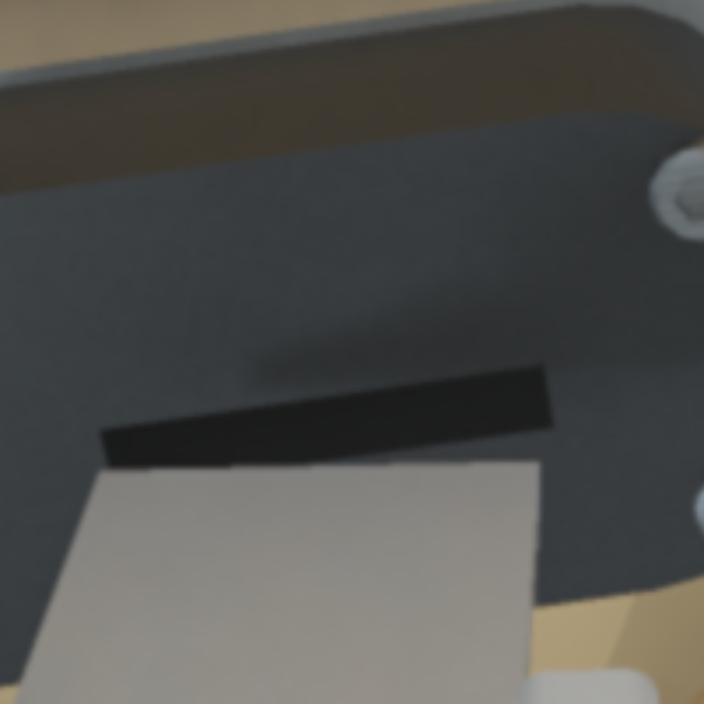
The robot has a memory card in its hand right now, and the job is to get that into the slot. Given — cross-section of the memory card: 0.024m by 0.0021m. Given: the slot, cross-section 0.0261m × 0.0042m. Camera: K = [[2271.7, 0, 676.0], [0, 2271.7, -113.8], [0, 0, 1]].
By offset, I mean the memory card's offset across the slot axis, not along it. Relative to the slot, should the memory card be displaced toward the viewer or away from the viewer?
Away from the viewer
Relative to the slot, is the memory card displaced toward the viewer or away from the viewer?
Toward the viewer
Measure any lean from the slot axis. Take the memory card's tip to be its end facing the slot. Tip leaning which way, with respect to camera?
Toward the camera.
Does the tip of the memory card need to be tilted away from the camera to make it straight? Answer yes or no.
yes
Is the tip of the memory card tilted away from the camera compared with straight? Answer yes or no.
no
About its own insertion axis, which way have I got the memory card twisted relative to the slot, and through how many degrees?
Clockwise, through 7 degrees.
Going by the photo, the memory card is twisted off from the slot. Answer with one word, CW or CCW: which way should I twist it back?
CCW
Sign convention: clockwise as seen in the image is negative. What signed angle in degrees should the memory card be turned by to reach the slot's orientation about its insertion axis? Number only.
7
